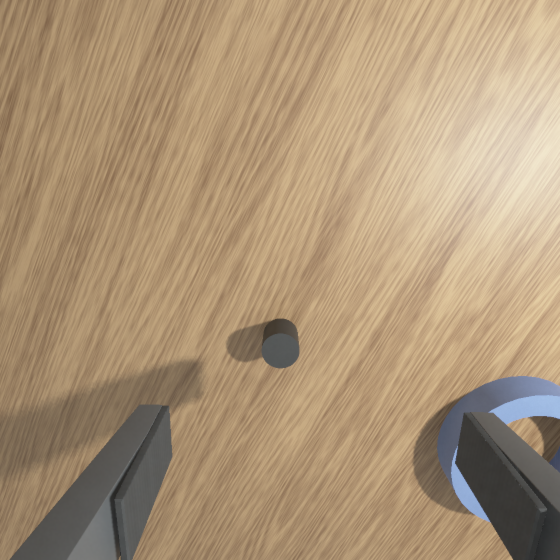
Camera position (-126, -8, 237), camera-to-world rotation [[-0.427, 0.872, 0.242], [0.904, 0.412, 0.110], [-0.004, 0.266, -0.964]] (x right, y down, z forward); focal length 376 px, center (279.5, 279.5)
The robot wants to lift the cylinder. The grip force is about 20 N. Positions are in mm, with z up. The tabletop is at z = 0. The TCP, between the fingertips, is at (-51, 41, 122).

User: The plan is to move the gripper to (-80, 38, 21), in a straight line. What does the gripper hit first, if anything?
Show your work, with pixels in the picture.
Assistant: Path of the gripper's tip: (315, 434) to (317, 281)
Height above the table: 122 mm to 21 mm
Nothing is in the way.
Answer: Nothing
